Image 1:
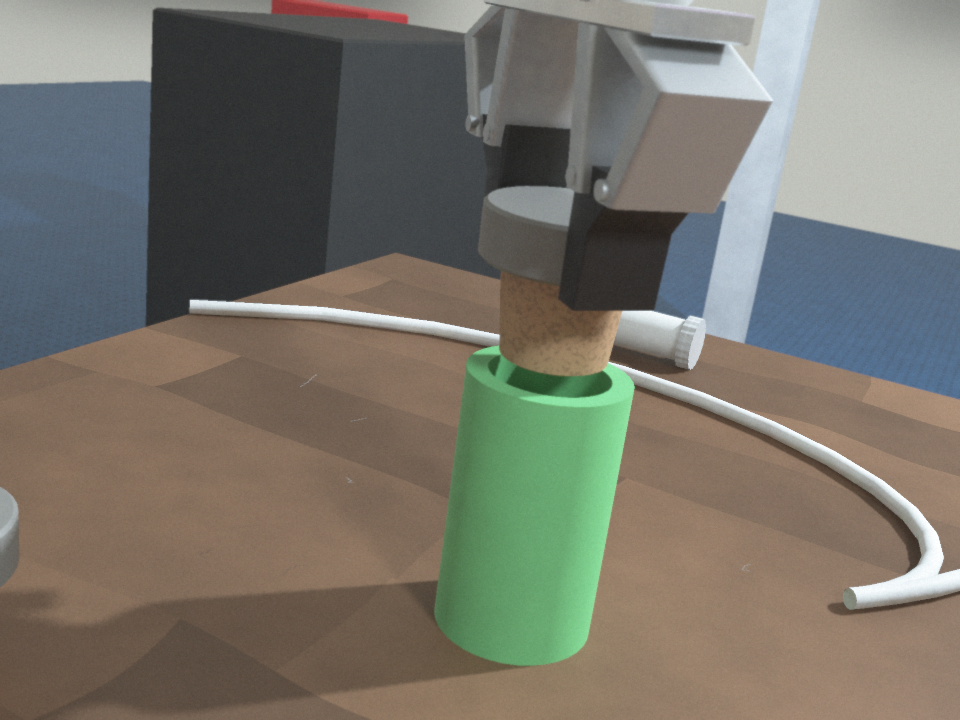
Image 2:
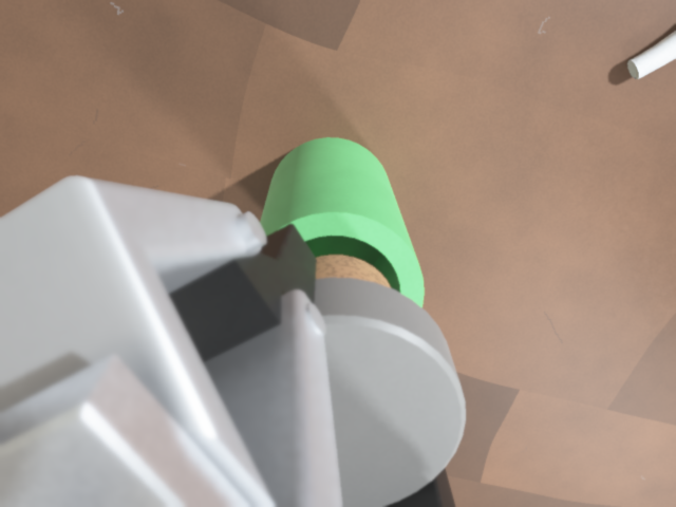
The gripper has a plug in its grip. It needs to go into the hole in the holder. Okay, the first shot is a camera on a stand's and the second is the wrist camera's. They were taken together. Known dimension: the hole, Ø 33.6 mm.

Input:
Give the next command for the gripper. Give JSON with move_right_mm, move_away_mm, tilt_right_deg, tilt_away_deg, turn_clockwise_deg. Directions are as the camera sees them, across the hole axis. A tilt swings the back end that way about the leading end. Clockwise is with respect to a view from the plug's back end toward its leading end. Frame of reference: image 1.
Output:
{"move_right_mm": -0.1, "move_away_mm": 0.2, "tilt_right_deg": 1, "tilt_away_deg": 1, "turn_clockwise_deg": 0}
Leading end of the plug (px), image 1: (553, 354)
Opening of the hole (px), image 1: (550, 373)
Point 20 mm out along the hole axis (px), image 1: (561, 302)
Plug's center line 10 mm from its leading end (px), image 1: (558, 319)
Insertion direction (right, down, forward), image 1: [-0.13, 0.93, 0.33]
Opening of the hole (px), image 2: (333, 297)
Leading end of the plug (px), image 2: (334, 308)
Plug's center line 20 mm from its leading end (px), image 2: (335, 359)
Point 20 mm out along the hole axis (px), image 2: (335, 341)
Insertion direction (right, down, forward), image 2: [-0.01, -0.42, 0.91]
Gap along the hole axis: 5.4 mm
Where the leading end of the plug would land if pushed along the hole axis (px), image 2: (334, 297)
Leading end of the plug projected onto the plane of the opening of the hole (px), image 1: (550, 373)
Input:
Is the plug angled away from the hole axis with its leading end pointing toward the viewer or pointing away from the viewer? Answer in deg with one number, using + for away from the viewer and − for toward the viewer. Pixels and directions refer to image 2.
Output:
-1
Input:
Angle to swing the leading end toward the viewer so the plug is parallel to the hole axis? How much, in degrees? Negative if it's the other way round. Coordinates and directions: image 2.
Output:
-1
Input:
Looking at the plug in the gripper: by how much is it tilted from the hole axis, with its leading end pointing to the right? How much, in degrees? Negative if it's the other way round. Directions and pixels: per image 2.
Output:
1
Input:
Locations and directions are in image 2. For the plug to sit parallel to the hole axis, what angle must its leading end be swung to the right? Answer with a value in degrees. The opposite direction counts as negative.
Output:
-1
